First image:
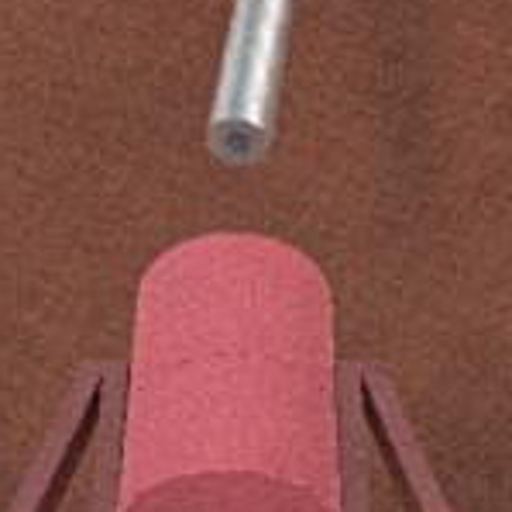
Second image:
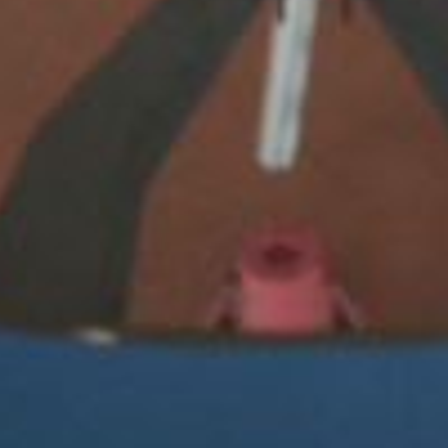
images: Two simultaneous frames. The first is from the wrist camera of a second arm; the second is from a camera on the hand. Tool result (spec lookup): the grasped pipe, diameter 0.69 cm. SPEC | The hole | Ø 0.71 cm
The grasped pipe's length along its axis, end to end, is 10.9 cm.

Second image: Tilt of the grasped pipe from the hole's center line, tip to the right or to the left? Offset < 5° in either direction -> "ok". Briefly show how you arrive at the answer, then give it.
Tip at (275, 155)
30 mm back along its center line: (290, 48)
If it were straight, that would be at (270, 38)
The difference has a component of 19.5 px to the right
At about 5.58 px/mm, that's 19.5 / 5.58 = 3.5 mm
Its back end leans asin(3.5 / 30) = 7° that way, so its tip points to the left
=> Left
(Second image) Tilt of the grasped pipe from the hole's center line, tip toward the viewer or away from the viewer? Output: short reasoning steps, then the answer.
If it were straight, the grasped pipe would be seen about 46° from end-on
It's seen about 41° from end-on
Its back end leans 46 - 41 = 5° toward the viewer, so its tip points away from the viewer
=> Away
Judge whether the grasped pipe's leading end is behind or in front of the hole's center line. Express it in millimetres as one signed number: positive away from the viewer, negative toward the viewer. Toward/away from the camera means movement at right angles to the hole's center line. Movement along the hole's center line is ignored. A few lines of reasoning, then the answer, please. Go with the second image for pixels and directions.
The second image: tip at (275, 155), hole at (280, 252)
The first image: tip at (238, 142), hole at (234, 302)
Let g be the gap along the axis, d the offset away from the second image's camera, and s the offset to the right in the second image
s ≈ 0.1 mm
In the second image it looks 19.8 mm out along the axis: 0.65 g + 0.76 d = 19.8
In the first image it looks 16.7 mm out along the axis: 0.73 g - 0.68 d - 0.02 s = 16.7
Solving: g = 26.2 mm, d = 3.6 mm
=> 3.6
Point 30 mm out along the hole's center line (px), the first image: (239, 93)
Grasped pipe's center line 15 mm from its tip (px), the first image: (255, 50)
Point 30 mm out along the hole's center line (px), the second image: (275, 154)
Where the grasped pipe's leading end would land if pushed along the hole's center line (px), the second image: (279, 240)
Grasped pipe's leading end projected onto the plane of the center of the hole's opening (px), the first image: (233, 330)
